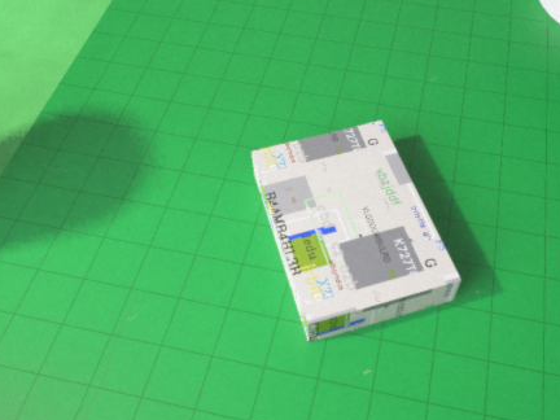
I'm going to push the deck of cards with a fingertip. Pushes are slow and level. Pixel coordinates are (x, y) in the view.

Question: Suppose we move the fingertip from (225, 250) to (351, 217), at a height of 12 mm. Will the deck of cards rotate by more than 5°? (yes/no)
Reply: no
